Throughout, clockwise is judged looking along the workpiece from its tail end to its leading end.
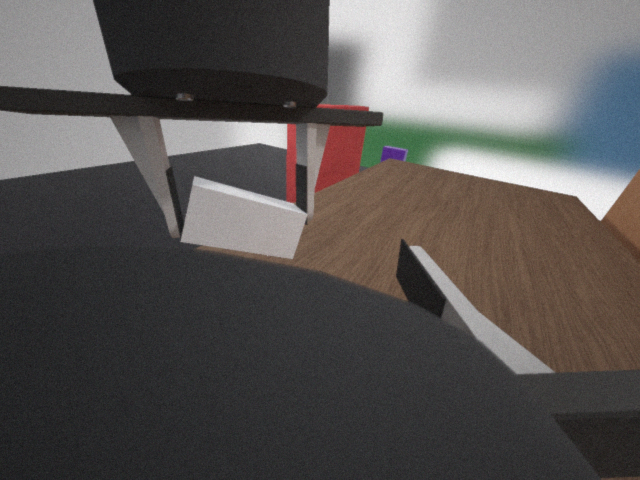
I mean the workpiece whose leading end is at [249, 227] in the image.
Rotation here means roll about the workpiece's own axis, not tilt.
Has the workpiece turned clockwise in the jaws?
no
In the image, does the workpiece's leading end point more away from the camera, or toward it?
toward
